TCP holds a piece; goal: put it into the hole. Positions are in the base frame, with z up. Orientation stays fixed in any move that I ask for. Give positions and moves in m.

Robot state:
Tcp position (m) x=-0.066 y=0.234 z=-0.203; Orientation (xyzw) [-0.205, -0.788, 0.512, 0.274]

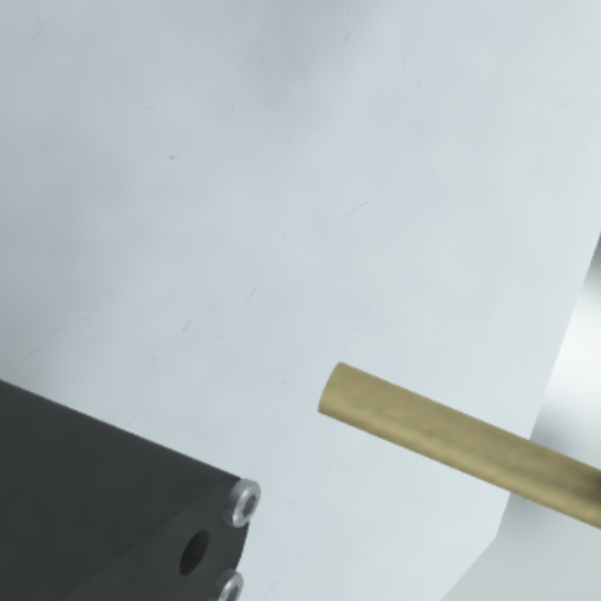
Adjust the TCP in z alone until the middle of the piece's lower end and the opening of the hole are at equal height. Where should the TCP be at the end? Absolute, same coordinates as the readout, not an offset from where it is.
x=-0.066 y=0.234 z=-0.217
